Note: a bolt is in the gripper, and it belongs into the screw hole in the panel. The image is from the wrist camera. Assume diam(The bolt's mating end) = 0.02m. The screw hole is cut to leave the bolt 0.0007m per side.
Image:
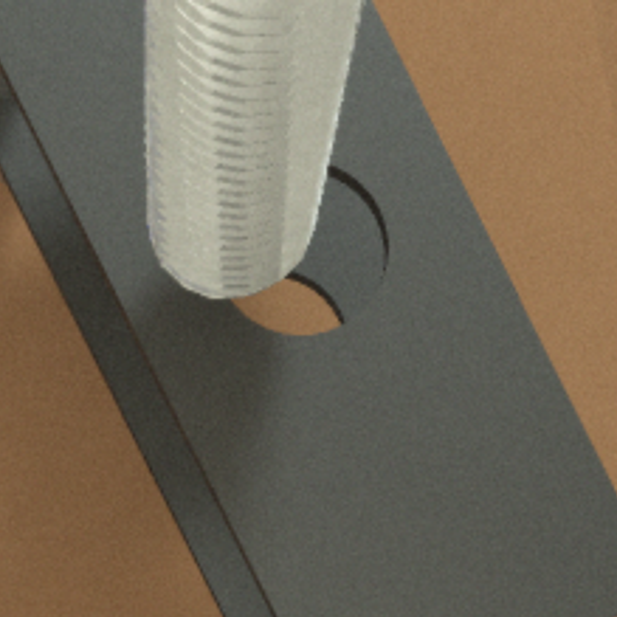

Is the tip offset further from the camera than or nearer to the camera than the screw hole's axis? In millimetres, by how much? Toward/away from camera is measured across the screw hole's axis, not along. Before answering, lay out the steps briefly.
Tip at (229, 216), screw hole at (301, 247)
Gap along the axis ≈ 10.5 mm
Pushed straight in, it lands at (223, 251)
Its miss has a component of 22.1 px nearer to the camera
Scale that way ≈ 8.23 px/mm
Offset = 22.1 / 8.23 = 2.7 mm
Answer: 2.7 mm nearer
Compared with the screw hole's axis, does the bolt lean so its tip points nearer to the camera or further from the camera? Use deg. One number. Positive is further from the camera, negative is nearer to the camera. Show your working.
If it were straight, the bolt would be seen about 22° from end-on
It's seen about 19° from end-on
Its rear end leans 22 - 19 = 3° nearer to the camera, so its tip points further from the camera
Answer: 3
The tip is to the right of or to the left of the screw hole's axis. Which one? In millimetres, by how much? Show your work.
Tip at (229, 216), screw hole at (301, 247)
Gap along the axis ≈ 10.5 mm
Pushed straight in, it lands at (223, 251)
Its miss has a component of 75.0 px to the left
Scale that way ≈ 8.2 px/mm
Offset = 75.0 / 8.2 = 9.1 mm
Answer: 9.1 mm left
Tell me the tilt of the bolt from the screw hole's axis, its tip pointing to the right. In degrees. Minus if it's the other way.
2
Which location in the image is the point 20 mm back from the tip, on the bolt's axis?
(237, 148)
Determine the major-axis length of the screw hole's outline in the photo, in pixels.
175
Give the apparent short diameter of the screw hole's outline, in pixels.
173
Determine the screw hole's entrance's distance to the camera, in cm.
26.1 cm
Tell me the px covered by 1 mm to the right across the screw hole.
8.2
